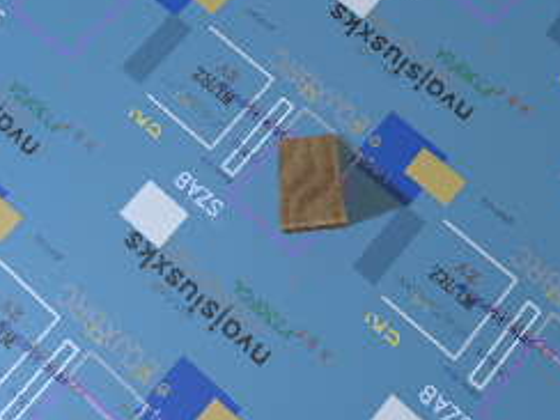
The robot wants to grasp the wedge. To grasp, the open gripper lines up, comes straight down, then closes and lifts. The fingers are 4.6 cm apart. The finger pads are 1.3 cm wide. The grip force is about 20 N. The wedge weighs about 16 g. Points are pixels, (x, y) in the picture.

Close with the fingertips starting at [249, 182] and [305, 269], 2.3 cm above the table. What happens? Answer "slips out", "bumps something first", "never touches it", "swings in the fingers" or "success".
slips out
